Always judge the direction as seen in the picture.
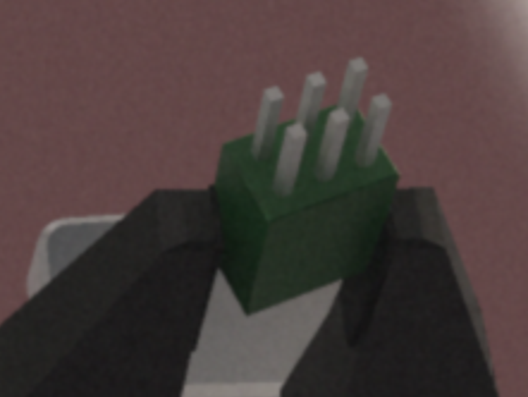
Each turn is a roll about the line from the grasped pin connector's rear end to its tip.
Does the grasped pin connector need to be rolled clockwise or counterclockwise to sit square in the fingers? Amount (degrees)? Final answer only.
20.7° clockwise

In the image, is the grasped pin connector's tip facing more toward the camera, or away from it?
Toward

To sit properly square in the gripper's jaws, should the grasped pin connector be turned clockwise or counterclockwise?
Clockwise
